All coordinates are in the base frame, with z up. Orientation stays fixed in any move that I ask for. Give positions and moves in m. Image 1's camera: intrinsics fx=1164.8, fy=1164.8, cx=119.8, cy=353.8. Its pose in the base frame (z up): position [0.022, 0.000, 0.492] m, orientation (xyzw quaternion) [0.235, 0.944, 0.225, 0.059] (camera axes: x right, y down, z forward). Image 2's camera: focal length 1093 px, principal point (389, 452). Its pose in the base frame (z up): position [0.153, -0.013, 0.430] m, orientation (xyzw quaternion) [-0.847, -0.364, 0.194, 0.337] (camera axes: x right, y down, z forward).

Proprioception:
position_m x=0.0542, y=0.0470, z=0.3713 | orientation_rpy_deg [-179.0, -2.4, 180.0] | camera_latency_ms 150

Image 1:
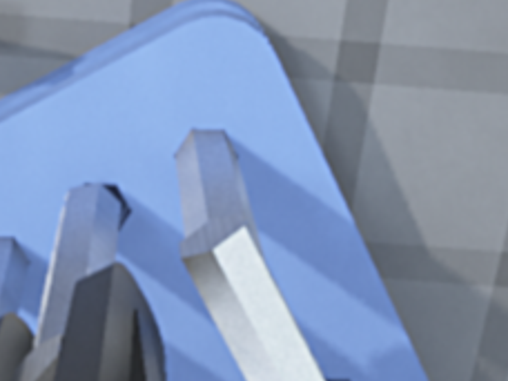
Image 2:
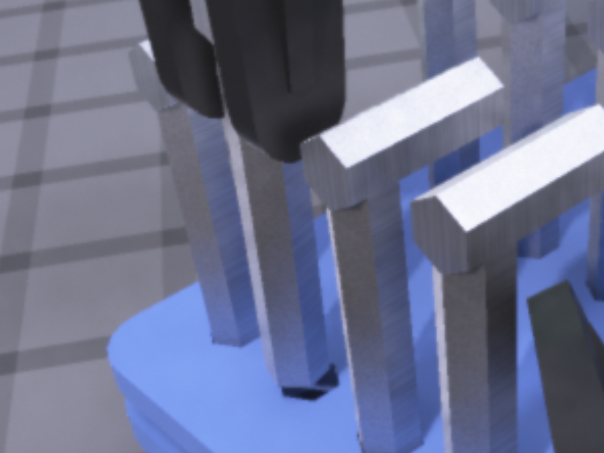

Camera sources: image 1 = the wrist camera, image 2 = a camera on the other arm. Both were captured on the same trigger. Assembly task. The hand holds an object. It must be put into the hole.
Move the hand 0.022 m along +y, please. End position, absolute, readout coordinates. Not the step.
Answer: x=0.0542, y=0.0690, z=0.3713
